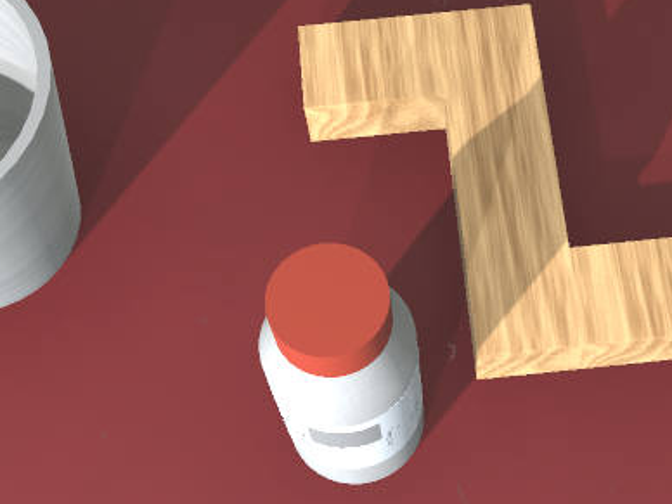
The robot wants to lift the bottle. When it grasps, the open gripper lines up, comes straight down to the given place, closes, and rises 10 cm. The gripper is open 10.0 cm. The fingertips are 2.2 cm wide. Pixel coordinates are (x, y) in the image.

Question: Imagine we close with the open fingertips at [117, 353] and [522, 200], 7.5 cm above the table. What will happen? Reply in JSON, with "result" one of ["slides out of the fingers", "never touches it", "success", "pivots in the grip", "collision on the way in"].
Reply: {"result": "success"}
